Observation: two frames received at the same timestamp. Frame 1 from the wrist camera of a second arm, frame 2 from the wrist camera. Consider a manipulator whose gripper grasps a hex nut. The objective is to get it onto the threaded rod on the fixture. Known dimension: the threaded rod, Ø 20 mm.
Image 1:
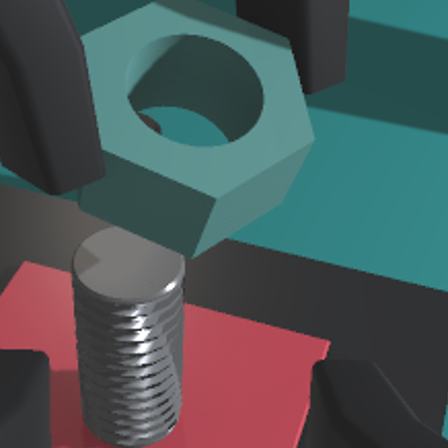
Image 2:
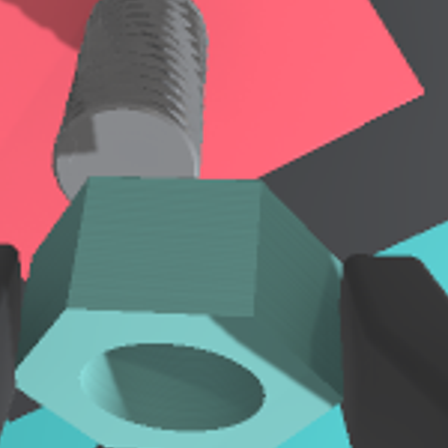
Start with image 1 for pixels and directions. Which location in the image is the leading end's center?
(173, 157)
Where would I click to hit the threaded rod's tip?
(127, 260)
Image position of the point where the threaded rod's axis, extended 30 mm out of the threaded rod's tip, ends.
(123, 110)
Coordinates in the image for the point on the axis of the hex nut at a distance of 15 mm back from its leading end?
(192, 97)
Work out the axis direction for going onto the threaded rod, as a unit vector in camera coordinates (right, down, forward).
[0.01, 0.71, 0.70]
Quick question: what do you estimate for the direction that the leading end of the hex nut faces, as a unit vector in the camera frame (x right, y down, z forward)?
[-0.15, 0.46, 0.88]
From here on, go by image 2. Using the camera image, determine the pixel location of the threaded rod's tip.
(125, 169)
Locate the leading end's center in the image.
(185, 259)
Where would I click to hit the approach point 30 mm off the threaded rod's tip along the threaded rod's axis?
(101, 315)
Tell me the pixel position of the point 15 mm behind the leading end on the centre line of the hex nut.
(173, 373)
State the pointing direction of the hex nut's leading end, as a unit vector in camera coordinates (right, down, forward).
[0.12, -0.78, 0.61]
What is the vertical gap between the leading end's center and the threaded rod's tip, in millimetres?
18 mm
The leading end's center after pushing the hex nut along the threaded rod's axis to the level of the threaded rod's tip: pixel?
(191, 177)
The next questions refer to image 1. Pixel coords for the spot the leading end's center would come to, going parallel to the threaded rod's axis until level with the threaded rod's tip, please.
(171, 242)
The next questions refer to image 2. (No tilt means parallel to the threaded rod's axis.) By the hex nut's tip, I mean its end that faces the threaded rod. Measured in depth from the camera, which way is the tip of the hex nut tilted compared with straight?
Toward the camera
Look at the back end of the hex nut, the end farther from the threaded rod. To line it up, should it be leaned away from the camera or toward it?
Toward it
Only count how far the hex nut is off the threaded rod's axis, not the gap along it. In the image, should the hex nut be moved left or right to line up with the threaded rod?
Left
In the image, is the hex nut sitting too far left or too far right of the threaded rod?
Right
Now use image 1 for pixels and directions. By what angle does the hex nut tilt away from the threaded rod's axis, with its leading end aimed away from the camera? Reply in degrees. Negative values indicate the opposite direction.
18
